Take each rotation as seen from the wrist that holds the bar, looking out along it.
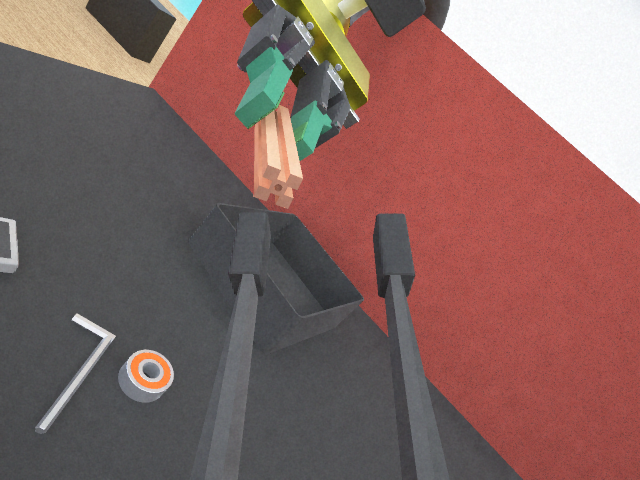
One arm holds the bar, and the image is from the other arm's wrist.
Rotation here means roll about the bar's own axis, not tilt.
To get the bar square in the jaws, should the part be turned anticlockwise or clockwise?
anticlockwise
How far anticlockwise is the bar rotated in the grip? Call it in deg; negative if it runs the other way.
-27
